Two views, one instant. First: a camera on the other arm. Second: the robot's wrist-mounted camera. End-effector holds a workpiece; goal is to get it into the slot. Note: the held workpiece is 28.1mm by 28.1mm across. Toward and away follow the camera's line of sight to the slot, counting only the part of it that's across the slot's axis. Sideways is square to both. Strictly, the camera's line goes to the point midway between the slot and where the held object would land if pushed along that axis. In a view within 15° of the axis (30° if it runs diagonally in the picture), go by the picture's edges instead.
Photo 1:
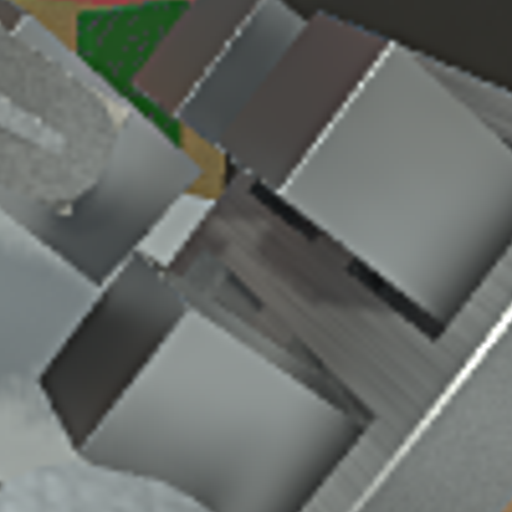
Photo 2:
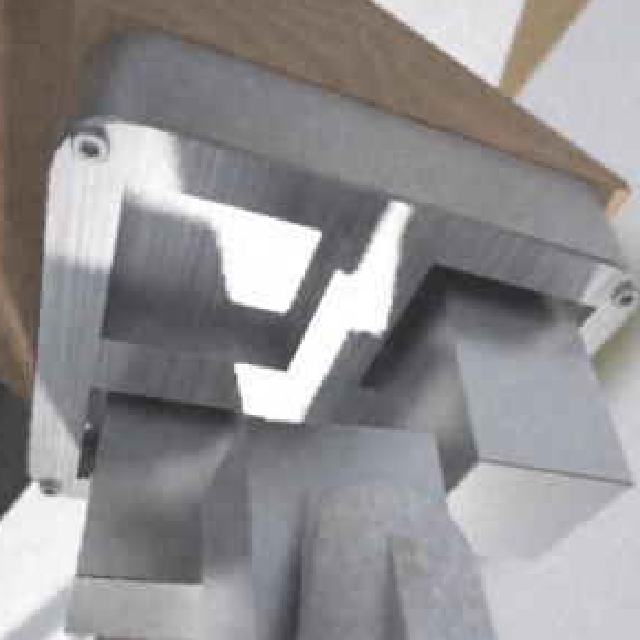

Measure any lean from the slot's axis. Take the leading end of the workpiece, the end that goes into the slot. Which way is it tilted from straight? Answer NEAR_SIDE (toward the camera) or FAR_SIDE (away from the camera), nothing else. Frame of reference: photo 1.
FAR_SIDE

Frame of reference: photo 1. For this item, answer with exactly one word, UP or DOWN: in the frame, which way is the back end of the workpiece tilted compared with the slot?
UP

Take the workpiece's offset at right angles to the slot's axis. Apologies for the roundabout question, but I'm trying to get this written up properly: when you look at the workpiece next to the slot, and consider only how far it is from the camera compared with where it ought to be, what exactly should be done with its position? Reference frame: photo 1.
Move it farther from the camera

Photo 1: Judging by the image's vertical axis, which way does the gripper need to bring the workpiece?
Down
